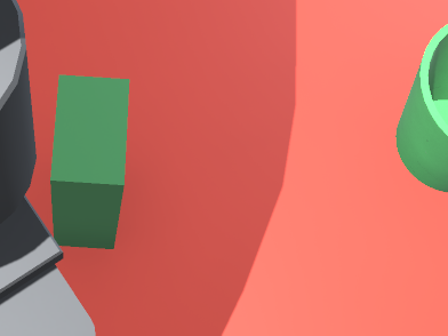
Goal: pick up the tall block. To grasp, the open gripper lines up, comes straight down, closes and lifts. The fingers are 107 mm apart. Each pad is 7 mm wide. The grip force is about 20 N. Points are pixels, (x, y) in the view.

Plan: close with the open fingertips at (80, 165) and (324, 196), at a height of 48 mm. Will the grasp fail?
Yes
